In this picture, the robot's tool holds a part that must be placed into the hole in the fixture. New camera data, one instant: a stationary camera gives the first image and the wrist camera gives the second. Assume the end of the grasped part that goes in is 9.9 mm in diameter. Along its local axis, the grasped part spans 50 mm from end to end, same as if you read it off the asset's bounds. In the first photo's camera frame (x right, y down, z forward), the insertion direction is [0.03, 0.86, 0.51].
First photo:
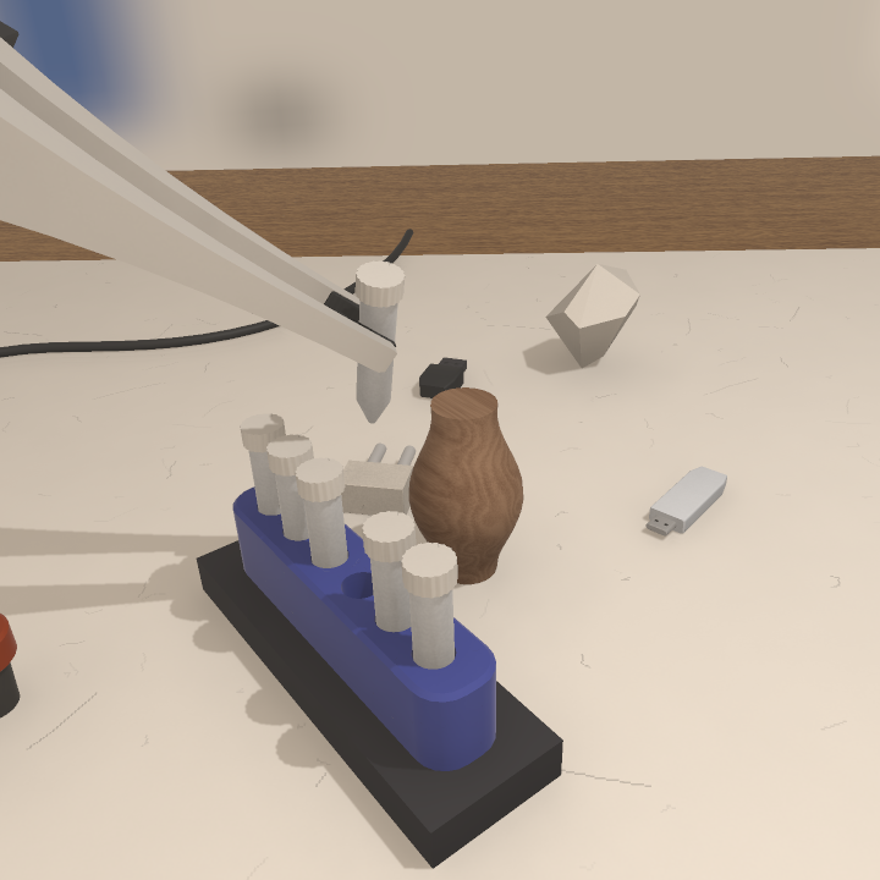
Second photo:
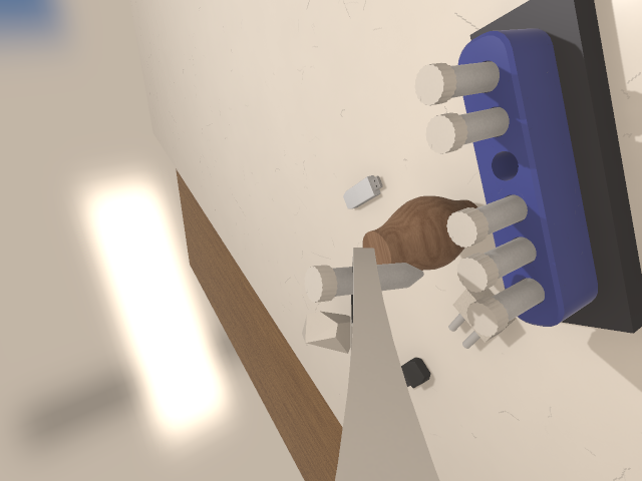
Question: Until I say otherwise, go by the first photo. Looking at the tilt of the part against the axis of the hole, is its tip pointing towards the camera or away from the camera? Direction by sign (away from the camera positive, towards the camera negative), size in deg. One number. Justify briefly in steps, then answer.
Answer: If it were straight, the part would be seen about 61° from end-on
It's seen about 48° from end-on
Its rear end leans 61 - 48 = 13° towards the camera, so its tip points away from the camera
Final answer: 13

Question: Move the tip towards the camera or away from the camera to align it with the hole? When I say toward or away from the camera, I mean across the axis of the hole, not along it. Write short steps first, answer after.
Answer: The first photo: tip at [372, 420], hole at [361, 585]
The second photo: tip at [421, 273], hole at [504, 166]
Let g be the gap along the axis, d the offset away from the first photo's camera, and s the offset to the right in the first photo
s ≈ 7.1 mm
In the first photo it looks 46.6 mm out along the axis: 0.77 g + 0.64 d - 0.01 s = 46.6
In the second photo it looks 31.2 mm across the axis (down is positive): 0.82 d - 0.58 s = 31.2
Solving: g = 24.8 mm, d = 43.1 mm
Final answer: Towards

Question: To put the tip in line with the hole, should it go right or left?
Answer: Left

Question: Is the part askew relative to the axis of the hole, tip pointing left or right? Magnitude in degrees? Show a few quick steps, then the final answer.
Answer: Tip at [372, 420]
50 mm back along its center line: [380, 274]
If it were straight, that would be at [358, 254]
The difference has a component of 19.4 px right
At about 3.9 px/mm, that's 19.4 / 3.9 = 5.0 mm
Its rear end leans asin(5.0 / 50) = 6° that way, so its tip points left
Final answer: Left, 6 deg
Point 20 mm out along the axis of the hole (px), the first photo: [354, 523]
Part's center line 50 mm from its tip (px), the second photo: [313, 284]
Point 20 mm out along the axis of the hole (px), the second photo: [467, 177]
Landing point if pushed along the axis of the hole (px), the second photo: [463, 255]
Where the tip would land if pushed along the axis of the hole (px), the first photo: [377, 491]
